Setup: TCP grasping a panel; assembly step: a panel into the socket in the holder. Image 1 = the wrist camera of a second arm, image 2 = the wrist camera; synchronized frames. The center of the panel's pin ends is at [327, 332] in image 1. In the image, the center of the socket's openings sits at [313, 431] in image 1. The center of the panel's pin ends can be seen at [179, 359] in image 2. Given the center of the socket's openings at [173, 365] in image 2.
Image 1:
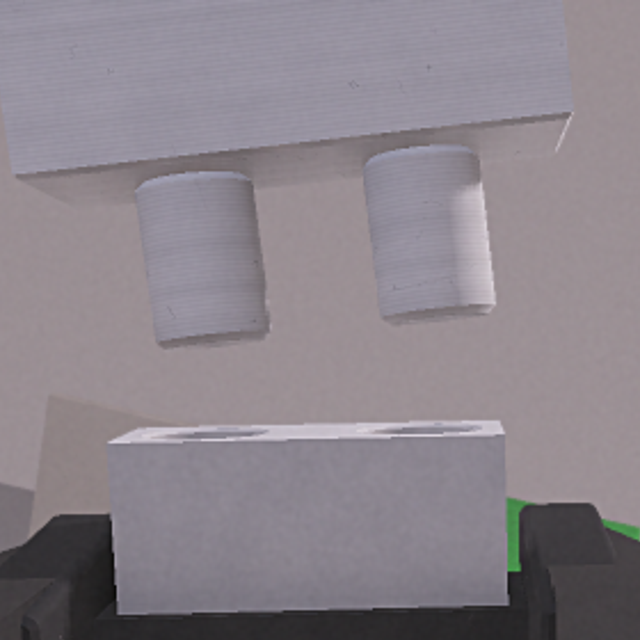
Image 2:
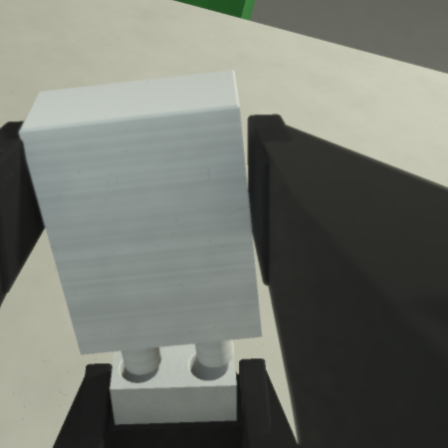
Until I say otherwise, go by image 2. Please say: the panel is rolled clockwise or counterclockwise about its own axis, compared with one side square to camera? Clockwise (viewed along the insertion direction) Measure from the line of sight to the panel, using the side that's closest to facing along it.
Clockwise
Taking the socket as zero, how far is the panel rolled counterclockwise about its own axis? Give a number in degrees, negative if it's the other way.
0
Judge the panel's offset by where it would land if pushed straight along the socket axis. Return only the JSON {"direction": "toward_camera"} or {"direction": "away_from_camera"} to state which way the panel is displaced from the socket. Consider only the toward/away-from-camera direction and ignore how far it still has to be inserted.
{"direction": "toward_camera"}
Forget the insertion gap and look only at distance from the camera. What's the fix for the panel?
Move it away from the camera.
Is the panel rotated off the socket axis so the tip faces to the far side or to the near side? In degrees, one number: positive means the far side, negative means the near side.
-4
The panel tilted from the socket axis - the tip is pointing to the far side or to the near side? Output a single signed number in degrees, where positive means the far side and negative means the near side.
-4
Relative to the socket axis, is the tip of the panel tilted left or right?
Right
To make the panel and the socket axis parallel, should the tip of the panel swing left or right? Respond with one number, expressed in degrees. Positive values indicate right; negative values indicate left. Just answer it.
-5
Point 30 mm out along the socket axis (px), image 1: [295, 19]
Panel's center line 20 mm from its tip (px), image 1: [291, 49]
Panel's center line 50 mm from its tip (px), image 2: [144, 166]
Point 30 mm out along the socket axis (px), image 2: [167, 270]
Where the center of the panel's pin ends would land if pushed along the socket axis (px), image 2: [180, 381]
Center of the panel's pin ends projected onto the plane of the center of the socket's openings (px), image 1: [331, 436]
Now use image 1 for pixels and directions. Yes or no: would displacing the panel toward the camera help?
No
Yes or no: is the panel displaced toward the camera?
Yes
